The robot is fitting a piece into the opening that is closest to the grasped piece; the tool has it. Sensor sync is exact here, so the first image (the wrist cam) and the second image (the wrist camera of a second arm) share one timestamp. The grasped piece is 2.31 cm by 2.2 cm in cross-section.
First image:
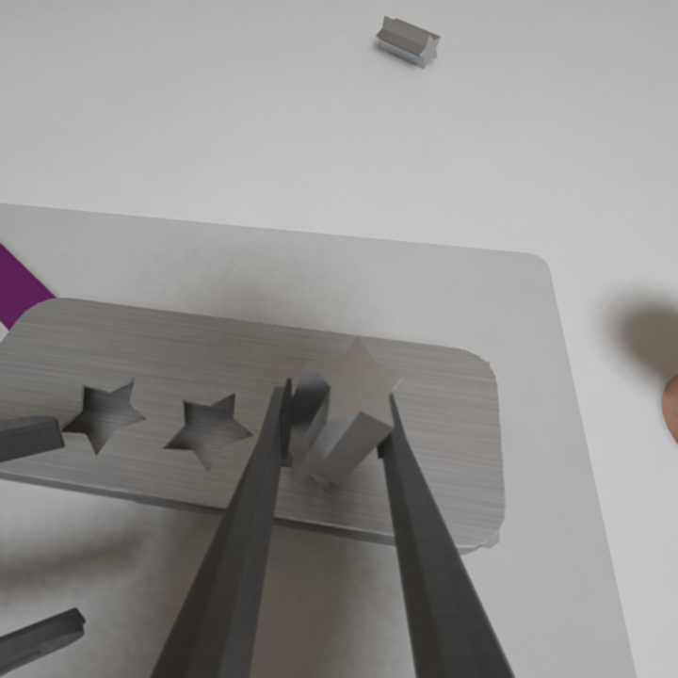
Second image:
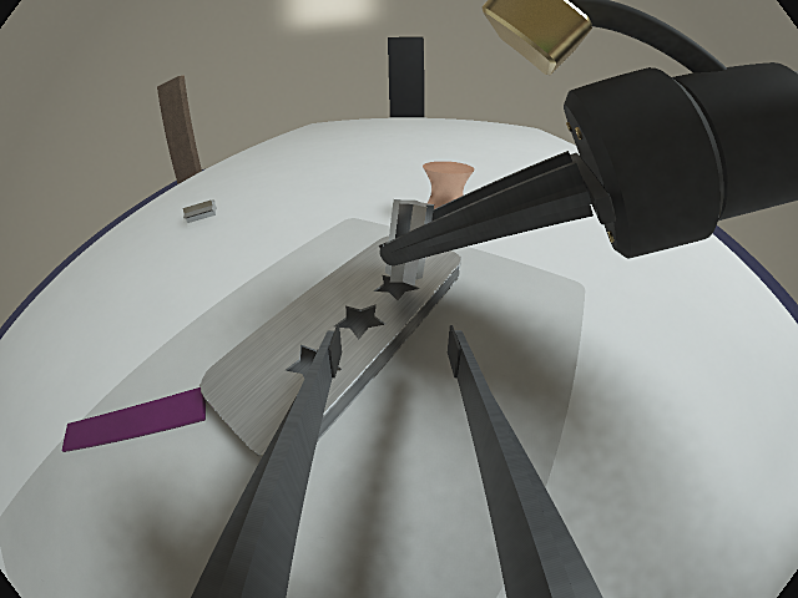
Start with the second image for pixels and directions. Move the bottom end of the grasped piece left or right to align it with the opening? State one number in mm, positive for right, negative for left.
-4

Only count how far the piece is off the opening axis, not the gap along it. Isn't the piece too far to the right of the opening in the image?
Yes

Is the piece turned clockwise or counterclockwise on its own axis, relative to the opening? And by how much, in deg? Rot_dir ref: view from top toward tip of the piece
counterclockwise, 28°

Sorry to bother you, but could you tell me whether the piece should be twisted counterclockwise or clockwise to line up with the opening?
Clockwise

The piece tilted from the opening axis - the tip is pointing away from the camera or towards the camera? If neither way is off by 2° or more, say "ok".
towards

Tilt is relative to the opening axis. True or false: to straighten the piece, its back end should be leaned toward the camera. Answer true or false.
true

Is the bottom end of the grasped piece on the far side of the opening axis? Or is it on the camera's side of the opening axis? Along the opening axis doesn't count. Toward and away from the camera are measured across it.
camera's side

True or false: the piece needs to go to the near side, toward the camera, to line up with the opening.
False

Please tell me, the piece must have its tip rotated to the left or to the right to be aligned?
To the right.
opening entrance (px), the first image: (318, 445)
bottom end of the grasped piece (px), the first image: (314, 450)
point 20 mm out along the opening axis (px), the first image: (316, 417)
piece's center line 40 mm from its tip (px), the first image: (352, 392)
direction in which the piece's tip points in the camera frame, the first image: [-0.26, 0.53, 0.81]
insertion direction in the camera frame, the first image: [-0.01, 0.59, 0.81]
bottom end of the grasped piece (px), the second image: (403, 277)
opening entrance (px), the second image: (396, 285)
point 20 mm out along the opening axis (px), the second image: (395, 257)
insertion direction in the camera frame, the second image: [0.02, 0.77, 0.63]
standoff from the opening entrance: 8 mm
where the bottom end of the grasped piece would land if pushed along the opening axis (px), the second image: (403, 288)
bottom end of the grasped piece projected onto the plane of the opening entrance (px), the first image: (315, 460)

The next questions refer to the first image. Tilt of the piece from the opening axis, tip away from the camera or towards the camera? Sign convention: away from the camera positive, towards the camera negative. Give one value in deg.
4

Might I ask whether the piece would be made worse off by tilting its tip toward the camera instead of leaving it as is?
No

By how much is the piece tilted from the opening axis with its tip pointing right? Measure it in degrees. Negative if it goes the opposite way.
-14

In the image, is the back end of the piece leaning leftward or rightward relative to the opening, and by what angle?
Rightward, 14°
